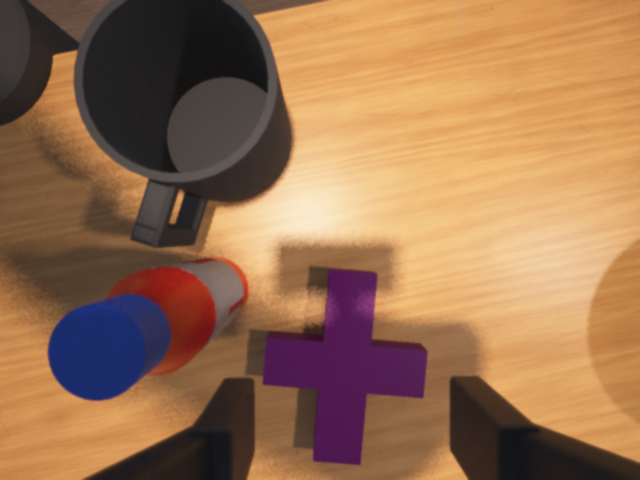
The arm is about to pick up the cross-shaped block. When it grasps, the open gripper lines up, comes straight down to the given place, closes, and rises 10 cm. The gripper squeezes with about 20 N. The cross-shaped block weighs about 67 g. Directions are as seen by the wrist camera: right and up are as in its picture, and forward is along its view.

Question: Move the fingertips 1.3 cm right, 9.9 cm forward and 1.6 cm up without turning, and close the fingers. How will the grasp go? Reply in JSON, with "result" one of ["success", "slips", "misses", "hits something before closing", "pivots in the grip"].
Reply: {"result": "success"}

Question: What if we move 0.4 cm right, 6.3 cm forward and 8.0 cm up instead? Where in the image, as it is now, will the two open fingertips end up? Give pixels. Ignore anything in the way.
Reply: (287, 187) and (409, 187)

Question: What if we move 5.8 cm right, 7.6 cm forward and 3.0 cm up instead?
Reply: (391, 285) and (504, 285)

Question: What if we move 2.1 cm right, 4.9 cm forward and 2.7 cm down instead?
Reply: (322, 421) and (455, 419)

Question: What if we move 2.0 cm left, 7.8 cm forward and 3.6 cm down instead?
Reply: (244, 408) and (357, 407)

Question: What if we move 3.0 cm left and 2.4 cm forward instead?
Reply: (186, 384) and (345, 382)

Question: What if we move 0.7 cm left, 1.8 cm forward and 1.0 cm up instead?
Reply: (245, 363) and (411, 362)

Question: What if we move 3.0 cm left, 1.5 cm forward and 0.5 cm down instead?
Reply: (177, 408) and (348, 407)
